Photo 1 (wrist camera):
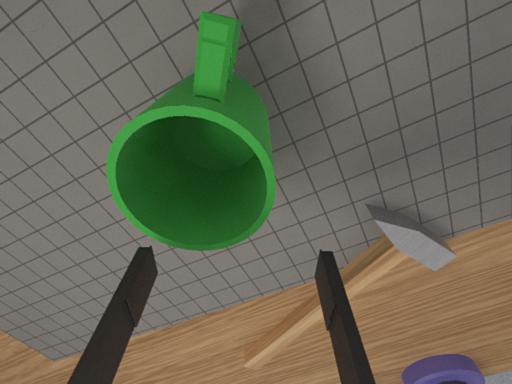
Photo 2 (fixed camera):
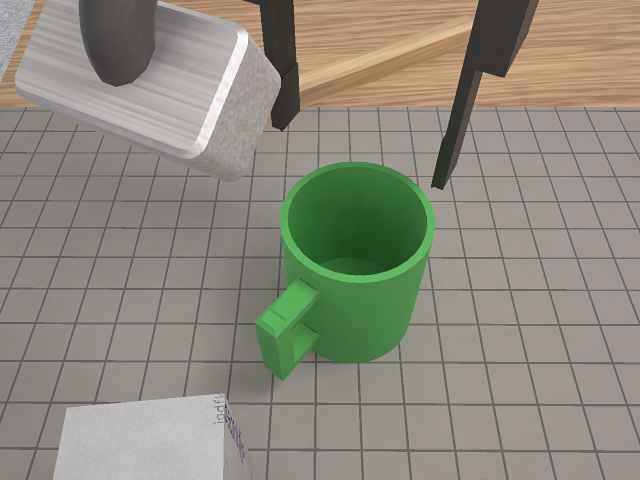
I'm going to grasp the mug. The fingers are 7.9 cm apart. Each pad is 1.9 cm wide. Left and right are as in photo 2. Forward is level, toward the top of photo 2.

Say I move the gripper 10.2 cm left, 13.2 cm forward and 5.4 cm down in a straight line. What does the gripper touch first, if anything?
Nothing
